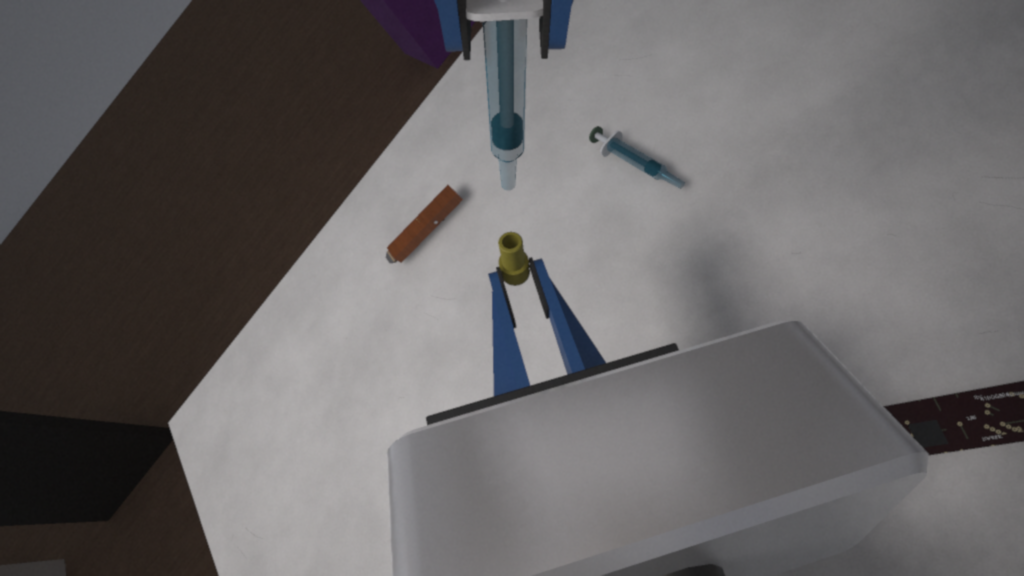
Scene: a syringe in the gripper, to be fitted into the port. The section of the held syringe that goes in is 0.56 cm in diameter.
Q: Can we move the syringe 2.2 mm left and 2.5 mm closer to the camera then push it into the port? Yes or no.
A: No. Swing the syringe's back end 4° left, pivoting on its tip. Then make that move, and slide it straight in.
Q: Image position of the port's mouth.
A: (510, 241)
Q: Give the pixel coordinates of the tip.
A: (508, 185)
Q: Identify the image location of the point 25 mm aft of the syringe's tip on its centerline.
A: (507, 127)
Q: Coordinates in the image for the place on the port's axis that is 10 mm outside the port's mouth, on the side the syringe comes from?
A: (507, 226)
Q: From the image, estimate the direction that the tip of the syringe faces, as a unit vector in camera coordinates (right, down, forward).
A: [0.01, 0.44, 0.90]
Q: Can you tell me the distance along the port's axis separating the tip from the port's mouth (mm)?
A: 29.6
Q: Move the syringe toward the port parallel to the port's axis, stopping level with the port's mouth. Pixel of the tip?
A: (515, 235)
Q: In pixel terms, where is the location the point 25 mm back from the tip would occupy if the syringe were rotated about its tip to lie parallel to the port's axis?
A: (500, 126)
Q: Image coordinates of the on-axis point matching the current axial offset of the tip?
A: (502, 192)
